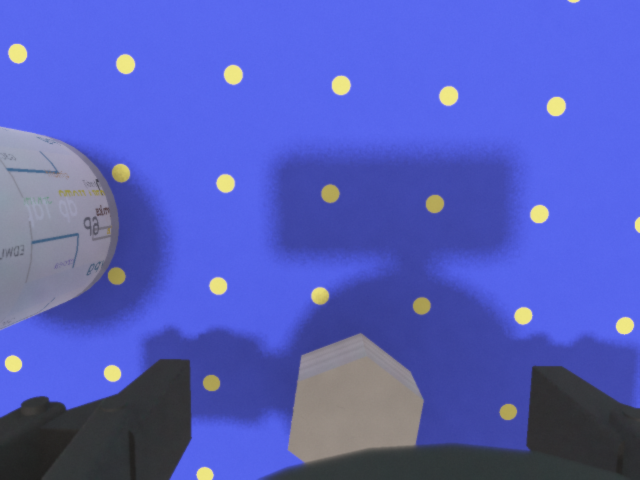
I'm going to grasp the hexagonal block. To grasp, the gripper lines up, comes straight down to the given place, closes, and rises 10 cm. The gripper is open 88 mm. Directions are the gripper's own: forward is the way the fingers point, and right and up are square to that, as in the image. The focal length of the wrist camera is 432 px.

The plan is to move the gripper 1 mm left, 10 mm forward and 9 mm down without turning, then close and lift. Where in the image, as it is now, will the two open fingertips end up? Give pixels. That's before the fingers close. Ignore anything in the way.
[199, 411] and [507, 417]

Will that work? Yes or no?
Yes

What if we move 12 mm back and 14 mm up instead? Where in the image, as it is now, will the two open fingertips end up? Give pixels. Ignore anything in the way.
[173, 367] and [557, 374]

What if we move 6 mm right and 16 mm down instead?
[215, 459] and [548, 466]

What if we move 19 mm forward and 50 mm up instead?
[207, 205] and [509, 209]

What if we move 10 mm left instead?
[153, 401] and [490, 407]
